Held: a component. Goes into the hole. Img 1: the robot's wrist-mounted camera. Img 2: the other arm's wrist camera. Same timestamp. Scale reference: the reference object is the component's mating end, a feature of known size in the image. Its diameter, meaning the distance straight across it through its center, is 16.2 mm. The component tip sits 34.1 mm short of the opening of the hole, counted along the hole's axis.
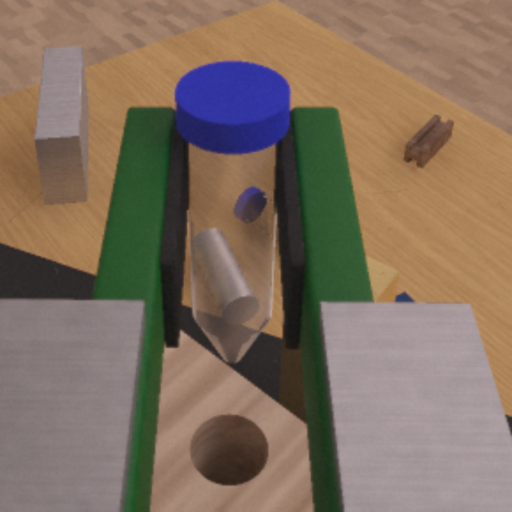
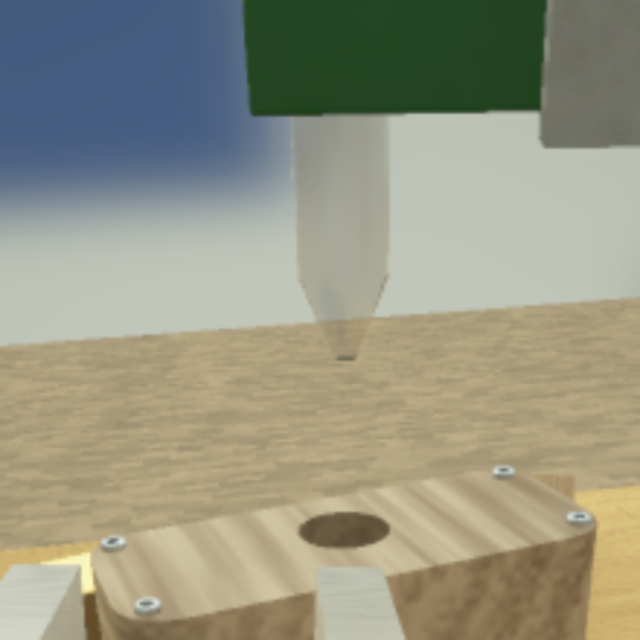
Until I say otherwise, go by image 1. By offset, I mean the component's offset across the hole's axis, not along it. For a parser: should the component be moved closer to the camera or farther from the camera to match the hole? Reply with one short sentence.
It should be moved farther from the camera.

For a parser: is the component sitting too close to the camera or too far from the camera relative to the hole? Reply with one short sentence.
It is too close to the camera.

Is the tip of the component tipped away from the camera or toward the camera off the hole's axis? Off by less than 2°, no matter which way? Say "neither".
neither

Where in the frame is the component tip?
[232, 355]

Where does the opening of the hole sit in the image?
[229, 448]

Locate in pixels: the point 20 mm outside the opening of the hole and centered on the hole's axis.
[229, 394]

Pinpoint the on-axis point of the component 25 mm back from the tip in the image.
[232, 269]

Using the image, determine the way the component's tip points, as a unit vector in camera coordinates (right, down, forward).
[0.01, 0.84, 0.54]

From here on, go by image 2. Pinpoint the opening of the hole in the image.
[344, 529]

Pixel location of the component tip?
[345, 358]

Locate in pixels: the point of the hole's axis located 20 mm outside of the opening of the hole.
[341, 433]

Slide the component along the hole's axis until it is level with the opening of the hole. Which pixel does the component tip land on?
[349, 529]

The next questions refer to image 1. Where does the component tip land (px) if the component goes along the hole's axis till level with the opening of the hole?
[231, 452]
